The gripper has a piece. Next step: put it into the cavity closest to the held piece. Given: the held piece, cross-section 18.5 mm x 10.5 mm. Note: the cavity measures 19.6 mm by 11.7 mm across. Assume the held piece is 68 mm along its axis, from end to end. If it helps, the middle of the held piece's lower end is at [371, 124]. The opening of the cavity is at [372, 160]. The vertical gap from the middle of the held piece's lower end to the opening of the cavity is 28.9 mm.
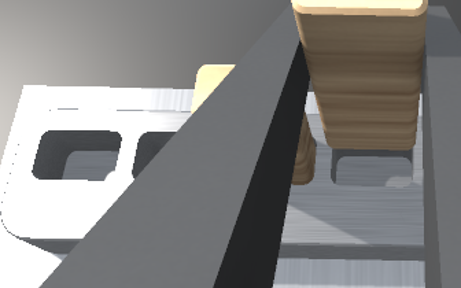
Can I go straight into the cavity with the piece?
Yes. It's lined up and straight, so push it straight in.
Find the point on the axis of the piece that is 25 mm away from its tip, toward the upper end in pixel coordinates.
[368, 83]
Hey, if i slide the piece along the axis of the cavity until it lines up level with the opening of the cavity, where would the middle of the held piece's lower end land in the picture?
[373, 160]
